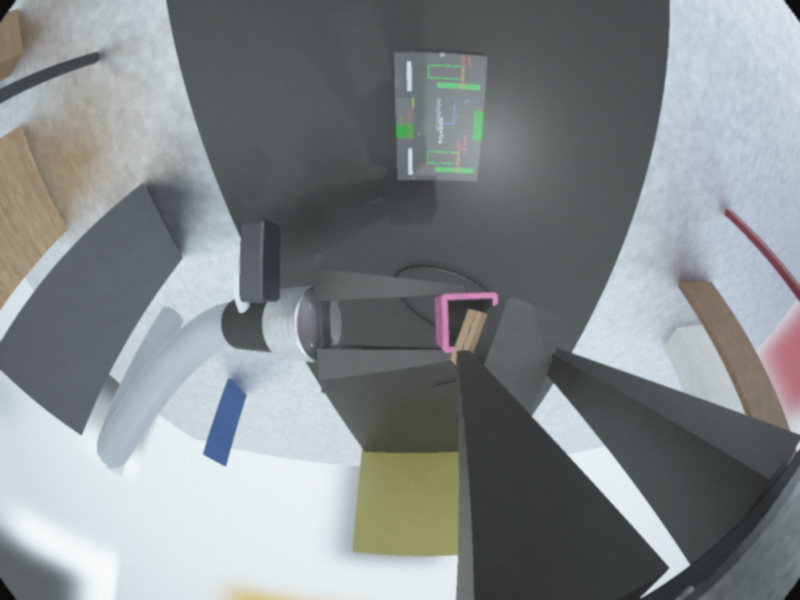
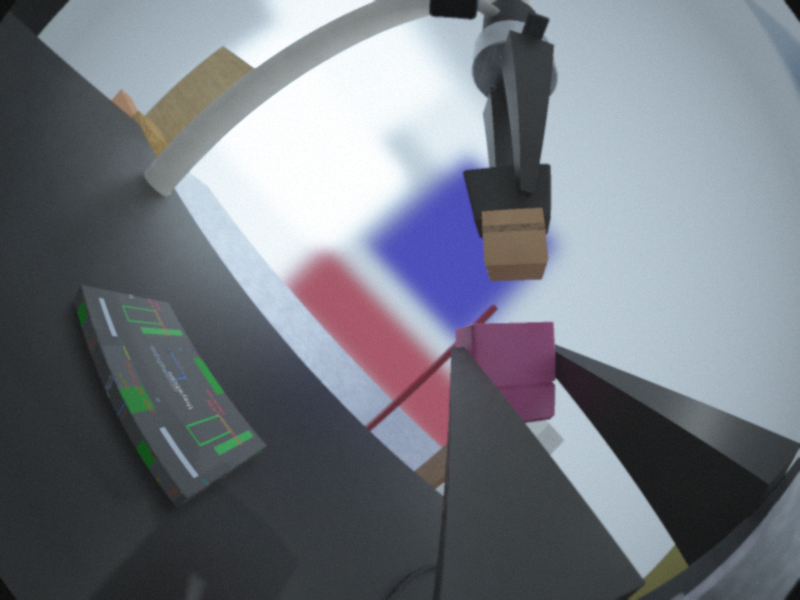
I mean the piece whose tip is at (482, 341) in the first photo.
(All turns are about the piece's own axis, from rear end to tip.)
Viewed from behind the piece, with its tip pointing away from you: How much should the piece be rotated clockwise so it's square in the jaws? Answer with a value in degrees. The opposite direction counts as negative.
-22
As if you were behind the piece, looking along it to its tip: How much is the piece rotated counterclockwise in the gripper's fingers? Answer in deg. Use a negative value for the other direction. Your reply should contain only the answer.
-22
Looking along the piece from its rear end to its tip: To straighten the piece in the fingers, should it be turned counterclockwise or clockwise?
Counterclockwise
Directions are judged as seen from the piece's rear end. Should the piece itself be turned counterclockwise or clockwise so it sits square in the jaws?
Counterclockwise
